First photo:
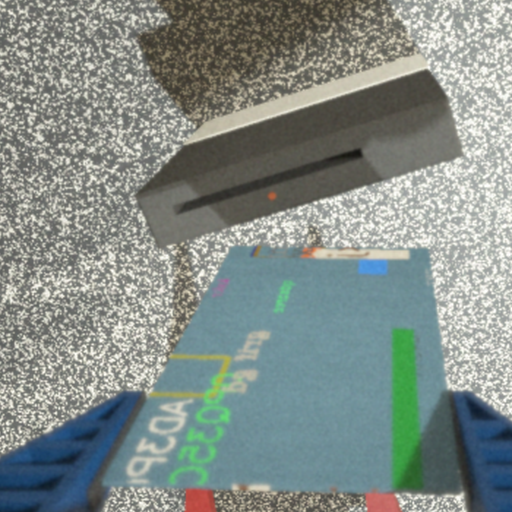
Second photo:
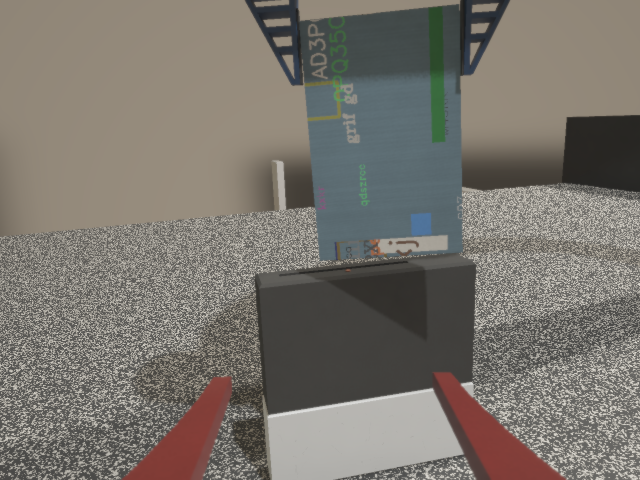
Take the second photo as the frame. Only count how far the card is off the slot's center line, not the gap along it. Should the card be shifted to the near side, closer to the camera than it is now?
No
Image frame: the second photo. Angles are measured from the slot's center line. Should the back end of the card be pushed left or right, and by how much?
Right, 2°
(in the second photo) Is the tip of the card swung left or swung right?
It's swung right.
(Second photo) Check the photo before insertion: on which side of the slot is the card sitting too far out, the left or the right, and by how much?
The right, 17.9 mm
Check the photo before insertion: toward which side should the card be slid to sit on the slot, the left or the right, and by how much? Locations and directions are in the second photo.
The left, 17.9 mm
